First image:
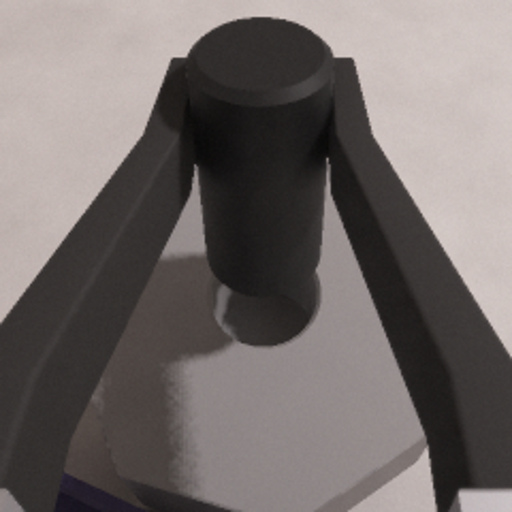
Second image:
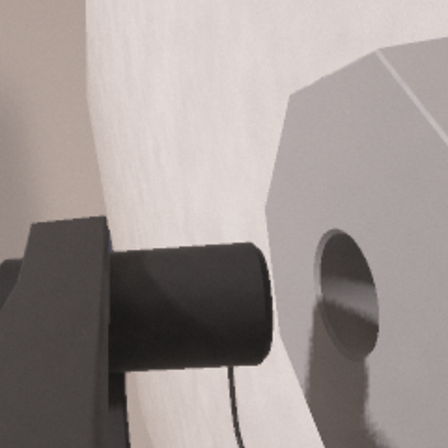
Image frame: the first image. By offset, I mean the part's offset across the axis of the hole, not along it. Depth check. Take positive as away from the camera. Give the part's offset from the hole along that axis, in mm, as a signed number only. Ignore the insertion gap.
+2.0

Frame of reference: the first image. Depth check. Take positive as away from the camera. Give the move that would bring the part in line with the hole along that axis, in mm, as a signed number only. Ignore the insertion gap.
-2.0

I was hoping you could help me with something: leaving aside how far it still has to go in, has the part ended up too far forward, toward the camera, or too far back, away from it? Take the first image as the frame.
back

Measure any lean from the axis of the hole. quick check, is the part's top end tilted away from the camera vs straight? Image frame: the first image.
yes

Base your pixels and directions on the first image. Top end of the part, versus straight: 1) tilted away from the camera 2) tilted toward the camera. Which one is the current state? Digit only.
1

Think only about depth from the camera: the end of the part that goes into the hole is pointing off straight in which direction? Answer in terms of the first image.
Toward the camera
